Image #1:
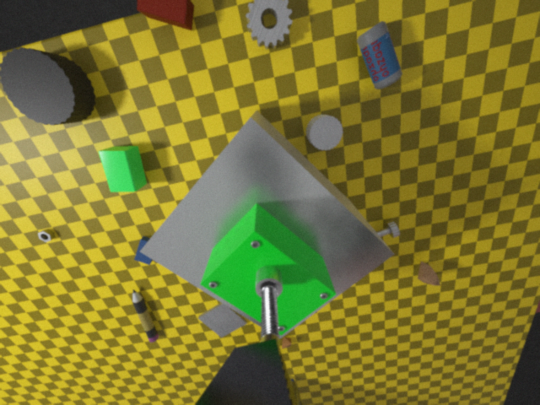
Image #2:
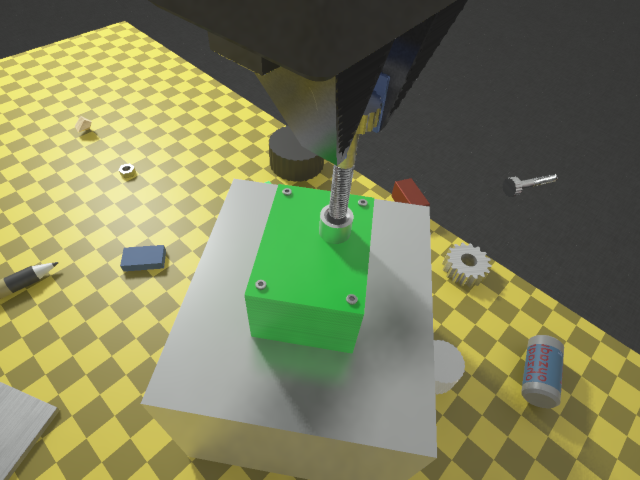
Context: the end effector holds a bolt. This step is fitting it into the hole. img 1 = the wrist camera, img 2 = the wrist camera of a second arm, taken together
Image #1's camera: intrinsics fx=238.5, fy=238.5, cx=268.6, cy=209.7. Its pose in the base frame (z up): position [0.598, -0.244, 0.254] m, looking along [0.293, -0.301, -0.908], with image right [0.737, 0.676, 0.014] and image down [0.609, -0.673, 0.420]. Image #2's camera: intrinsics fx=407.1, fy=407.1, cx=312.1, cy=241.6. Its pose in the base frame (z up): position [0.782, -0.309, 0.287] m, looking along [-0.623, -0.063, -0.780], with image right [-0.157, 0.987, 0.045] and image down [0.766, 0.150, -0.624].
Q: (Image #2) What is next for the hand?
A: It's lined up and straight, so guide it straight in.

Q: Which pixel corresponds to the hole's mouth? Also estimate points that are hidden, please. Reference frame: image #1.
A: (269,289)

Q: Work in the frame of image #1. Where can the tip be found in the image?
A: (269,291)

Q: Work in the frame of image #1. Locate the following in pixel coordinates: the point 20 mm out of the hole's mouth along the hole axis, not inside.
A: (269,320)

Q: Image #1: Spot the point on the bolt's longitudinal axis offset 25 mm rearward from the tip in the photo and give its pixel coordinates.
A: (270,333)

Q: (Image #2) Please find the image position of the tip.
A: (337,212)

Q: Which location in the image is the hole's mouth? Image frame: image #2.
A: (336,215)

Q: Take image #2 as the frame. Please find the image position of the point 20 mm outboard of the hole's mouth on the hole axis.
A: (341,181)

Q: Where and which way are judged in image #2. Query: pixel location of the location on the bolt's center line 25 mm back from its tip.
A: (343,168)

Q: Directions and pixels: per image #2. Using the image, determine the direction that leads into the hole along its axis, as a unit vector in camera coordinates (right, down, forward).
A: [-0.05, 0.62, 0.78]

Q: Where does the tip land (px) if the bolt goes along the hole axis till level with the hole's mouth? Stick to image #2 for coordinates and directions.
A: (337,215)

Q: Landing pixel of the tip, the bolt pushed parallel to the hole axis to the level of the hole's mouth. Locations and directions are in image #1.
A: (269,288)
